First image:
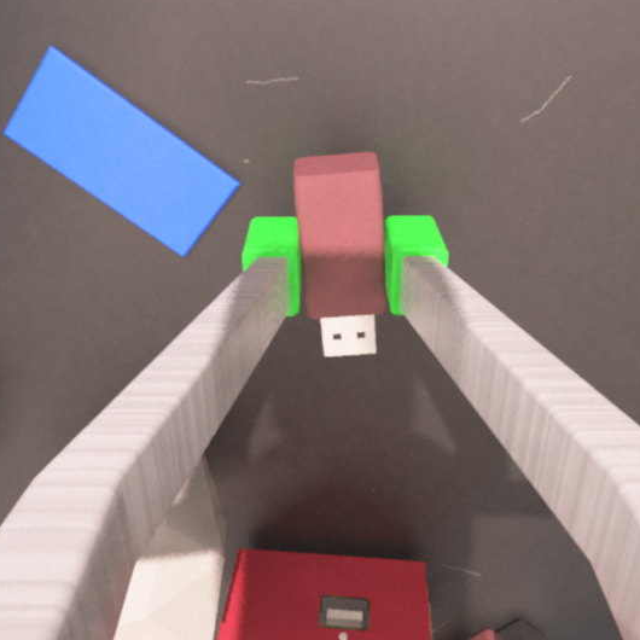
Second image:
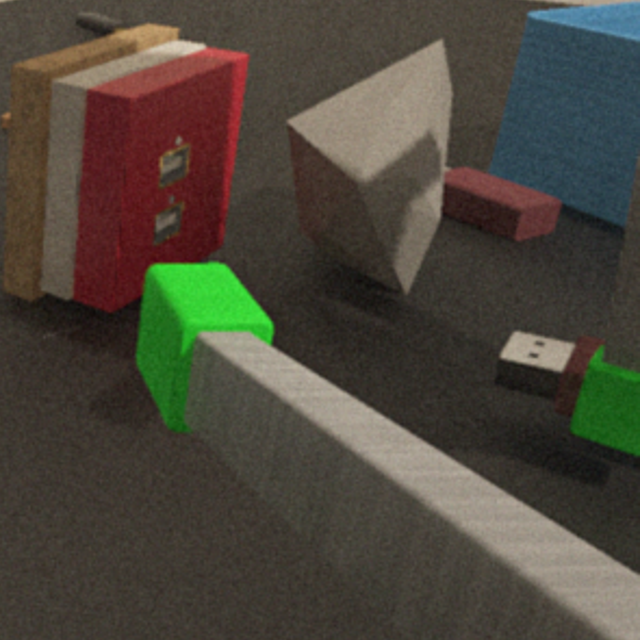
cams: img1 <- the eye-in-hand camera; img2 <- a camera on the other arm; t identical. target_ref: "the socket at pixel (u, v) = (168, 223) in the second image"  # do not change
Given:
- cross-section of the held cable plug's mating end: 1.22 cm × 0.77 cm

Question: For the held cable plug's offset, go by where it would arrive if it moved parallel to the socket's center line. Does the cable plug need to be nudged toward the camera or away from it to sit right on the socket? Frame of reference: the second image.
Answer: Toward it
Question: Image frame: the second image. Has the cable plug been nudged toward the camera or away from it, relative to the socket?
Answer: Away from it
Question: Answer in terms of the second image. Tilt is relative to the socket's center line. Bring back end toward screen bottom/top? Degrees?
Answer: Toward screen bottom, 4°
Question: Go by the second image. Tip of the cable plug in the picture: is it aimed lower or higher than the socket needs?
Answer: lower
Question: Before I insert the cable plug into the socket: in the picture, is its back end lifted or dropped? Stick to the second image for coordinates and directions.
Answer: Lifted
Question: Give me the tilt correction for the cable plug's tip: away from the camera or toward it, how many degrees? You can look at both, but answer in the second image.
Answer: Away from the camera, 3°
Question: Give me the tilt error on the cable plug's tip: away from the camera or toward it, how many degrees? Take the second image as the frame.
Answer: Toward the camera, 3°
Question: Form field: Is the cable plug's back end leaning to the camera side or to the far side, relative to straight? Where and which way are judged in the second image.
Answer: The back end leans 3° to the far side.
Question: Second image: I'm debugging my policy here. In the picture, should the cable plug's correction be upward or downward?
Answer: Upward
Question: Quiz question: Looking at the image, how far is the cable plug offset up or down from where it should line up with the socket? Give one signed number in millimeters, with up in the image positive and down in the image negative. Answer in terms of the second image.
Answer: -7.9 mm
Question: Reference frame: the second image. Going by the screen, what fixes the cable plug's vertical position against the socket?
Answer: Bring it higher
